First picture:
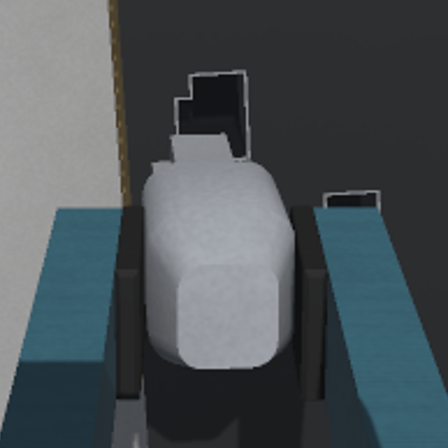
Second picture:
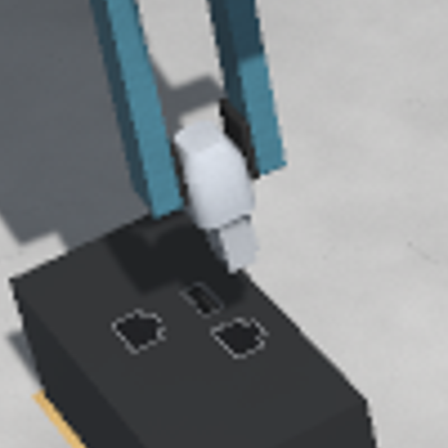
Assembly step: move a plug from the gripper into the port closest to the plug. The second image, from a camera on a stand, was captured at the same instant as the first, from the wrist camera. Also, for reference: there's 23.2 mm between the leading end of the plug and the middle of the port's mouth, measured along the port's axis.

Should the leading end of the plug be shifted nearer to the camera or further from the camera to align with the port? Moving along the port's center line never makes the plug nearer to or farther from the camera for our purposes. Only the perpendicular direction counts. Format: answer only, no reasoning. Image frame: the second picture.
Nearer
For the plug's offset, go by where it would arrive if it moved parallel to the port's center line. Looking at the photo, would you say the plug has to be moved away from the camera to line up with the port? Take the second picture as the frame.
No
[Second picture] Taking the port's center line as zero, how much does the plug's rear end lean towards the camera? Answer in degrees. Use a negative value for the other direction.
1
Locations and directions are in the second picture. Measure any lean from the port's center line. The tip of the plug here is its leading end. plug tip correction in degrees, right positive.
-2
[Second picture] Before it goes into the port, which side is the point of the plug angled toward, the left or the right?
It's angled toward the right.
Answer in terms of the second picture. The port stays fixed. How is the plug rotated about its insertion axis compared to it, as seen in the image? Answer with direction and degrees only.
clockwise 3 degrees
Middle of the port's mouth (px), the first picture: x=219, y=116
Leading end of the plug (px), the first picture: x=197, y=179
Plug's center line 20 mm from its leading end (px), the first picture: x=213, y=249
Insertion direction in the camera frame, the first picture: [-0.03, -0.22, 0.98]
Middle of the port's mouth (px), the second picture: x=238, y=338
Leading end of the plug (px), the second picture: x=234, y=255
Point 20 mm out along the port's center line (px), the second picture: x=221, y=272
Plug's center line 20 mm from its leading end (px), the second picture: x=214, y=188
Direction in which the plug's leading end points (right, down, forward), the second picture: [0.20, 0.77, 0.60]
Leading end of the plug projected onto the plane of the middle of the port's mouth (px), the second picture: x=253, y=331
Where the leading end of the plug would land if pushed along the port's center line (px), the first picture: x=191, y=117
